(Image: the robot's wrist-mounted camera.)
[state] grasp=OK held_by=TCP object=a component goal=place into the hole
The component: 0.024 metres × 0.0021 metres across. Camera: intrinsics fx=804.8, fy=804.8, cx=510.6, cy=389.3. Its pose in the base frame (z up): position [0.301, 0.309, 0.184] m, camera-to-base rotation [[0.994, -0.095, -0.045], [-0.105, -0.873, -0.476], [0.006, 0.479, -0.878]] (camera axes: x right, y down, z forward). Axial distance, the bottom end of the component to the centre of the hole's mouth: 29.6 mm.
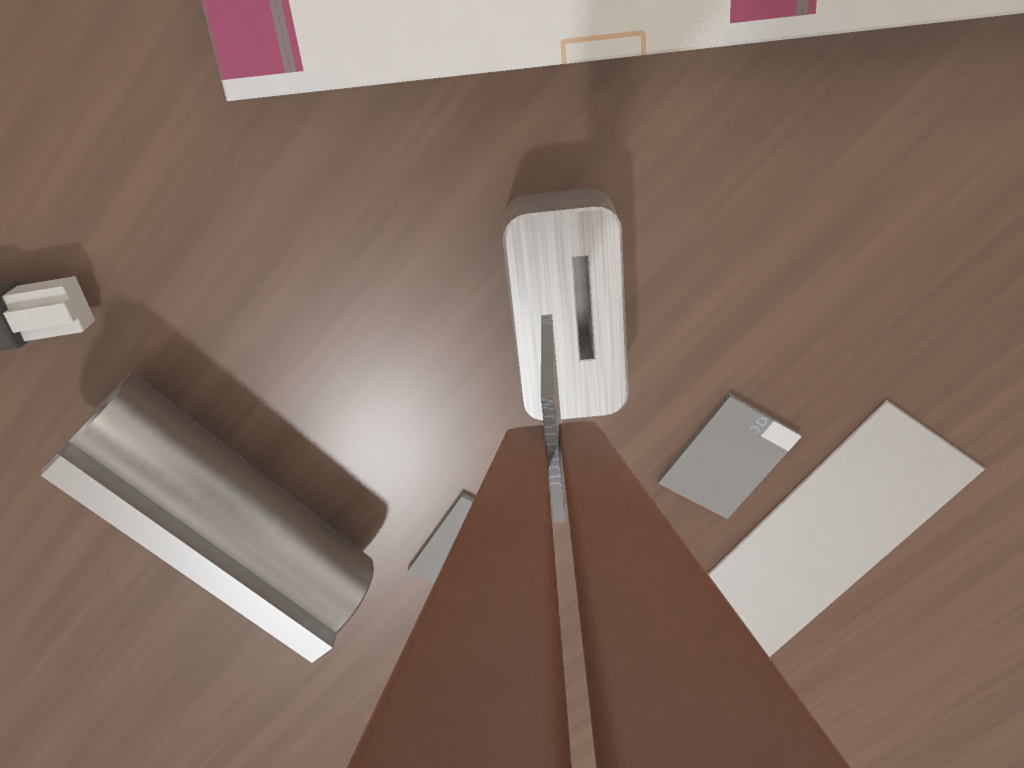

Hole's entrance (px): (584, 310)
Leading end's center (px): (551, 371)
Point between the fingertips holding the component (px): (552, 435)
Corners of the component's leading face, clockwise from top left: (540, 314), (552, 313), (561, 423), (551, 424)
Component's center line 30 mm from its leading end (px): (553, 455)
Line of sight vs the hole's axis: 23.6°
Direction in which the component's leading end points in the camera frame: [0.03, -0.47, 0.88]
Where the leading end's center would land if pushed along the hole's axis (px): (545, 311)

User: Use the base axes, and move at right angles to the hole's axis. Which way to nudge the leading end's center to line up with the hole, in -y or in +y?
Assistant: -y

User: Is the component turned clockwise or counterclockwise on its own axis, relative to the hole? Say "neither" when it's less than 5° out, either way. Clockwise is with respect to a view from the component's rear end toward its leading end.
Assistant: neither

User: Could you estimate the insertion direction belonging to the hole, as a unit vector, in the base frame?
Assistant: [0.00, 0.00, -1.00]

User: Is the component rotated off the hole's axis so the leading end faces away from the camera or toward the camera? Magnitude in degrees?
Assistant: Away, 0.7°

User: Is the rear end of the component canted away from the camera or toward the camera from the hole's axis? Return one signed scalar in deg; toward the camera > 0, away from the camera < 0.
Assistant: +0.7

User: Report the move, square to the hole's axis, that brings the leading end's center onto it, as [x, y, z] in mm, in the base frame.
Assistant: [8.7, -0.7, 0.0]

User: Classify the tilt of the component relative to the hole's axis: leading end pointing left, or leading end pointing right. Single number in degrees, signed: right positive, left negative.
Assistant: +2.2

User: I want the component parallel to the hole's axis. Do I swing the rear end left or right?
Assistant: Right

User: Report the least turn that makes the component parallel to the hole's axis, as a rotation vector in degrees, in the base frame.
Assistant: [1, 2, 0]
